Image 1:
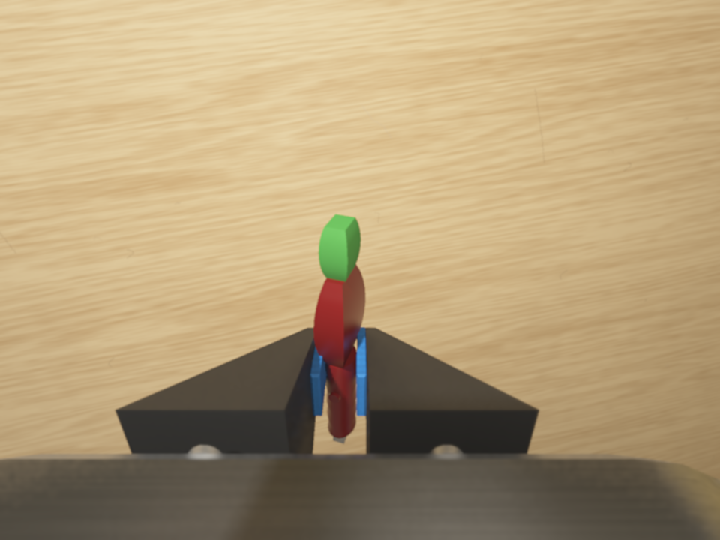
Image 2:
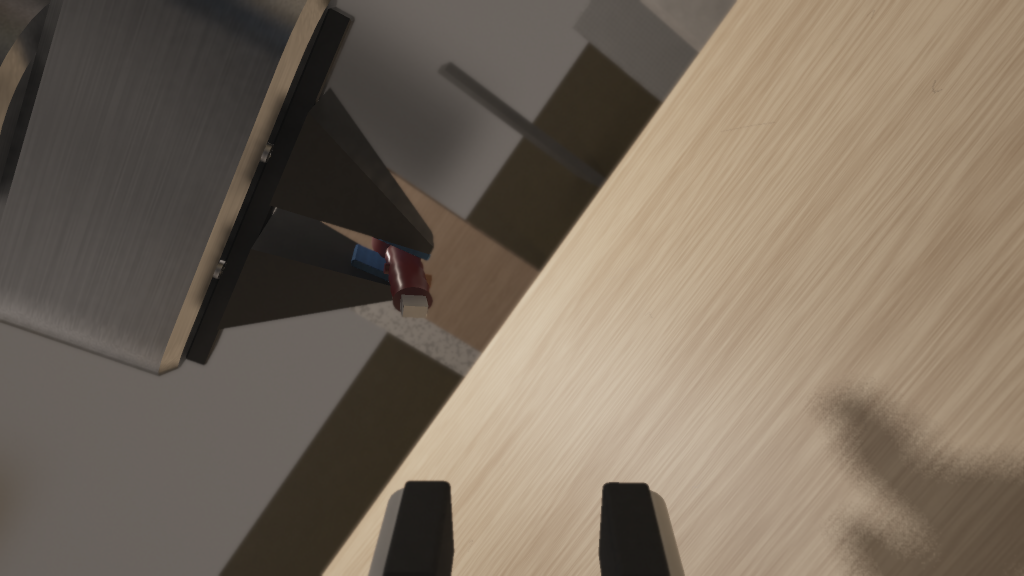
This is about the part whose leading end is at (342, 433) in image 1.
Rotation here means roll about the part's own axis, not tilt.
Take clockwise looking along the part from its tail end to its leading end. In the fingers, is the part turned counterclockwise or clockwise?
Clockwise
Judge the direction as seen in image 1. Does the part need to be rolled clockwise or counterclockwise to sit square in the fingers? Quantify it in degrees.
Counterclockwise, 18°
